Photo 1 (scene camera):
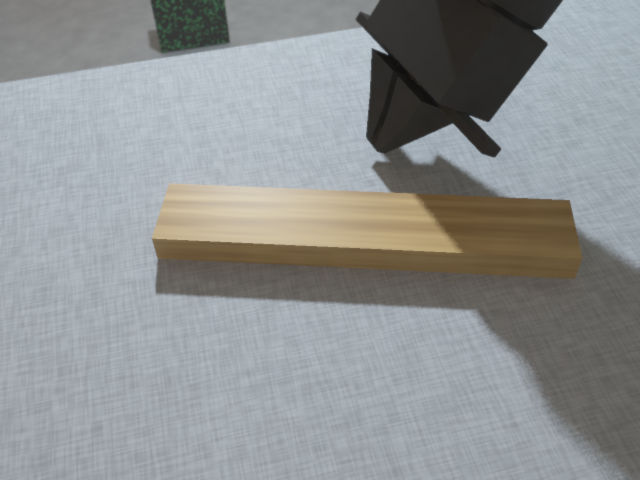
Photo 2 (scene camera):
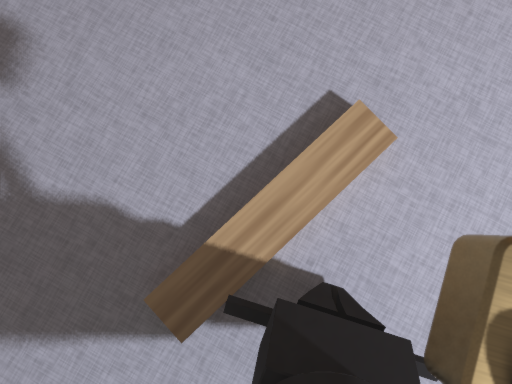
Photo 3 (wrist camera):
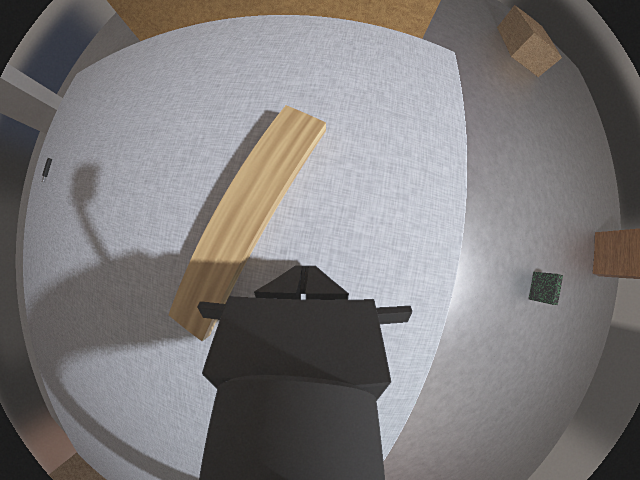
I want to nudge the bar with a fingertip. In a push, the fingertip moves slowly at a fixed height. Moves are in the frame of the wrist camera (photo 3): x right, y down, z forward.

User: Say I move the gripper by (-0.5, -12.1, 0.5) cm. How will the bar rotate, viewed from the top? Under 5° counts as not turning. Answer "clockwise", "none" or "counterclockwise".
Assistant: counterclockwise
